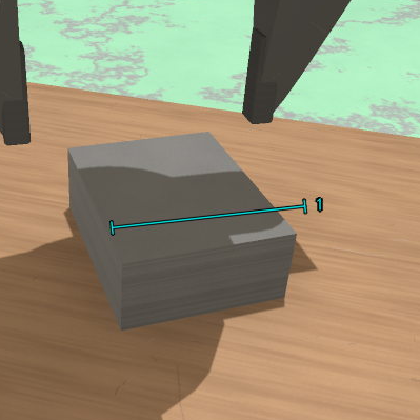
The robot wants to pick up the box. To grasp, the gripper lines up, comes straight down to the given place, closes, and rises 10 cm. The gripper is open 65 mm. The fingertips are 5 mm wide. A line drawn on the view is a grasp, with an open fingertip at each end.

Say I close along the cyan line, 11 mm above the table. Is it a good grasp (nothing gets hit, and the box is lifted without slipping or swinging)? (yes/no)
no
